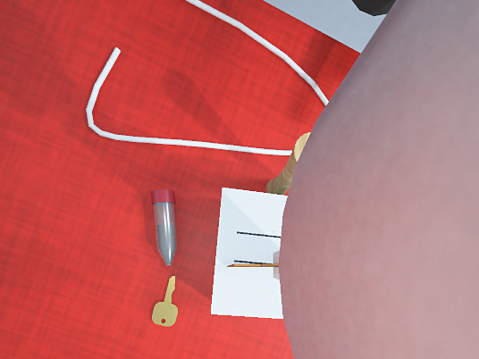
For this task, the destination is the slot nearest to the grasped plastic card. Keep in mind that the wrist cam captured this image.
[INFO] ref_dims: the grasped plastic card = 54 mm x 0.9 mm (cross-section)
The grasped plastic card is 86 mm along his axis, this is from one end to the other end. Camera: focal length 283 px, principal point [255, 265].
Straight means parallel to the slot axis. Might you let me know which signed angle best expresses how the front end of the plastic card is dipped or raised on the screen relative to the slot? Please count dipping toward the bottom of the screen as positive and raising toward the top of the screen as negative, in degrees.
+4°
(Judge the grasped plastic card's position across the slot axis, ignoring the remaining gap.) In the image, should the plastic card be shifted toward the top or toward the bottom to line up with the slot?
Toward the top
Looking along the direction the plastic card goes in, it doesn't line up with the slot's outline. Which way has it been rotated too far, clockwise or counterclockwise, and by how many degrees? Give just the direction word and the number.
counterclockwise 5
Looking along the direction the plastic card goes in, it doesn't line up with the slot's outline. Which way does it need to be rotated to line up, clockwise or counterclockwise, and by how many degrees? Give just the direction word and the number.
clockwise 5
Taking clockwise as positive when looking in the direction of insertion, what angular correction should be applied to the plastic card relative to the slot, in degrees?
5°
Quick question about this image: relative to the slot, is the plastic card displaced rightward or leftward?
It's displaced leftward.
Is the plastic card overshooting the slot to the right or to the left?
left
